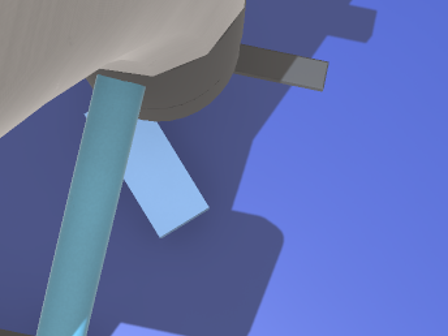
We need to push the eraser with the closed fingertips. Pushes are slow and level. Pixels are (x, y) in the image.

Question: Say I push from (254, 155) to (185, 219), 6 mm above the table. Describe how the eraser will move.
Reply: It slides, and turns clockwise by about 30° (seen from above).
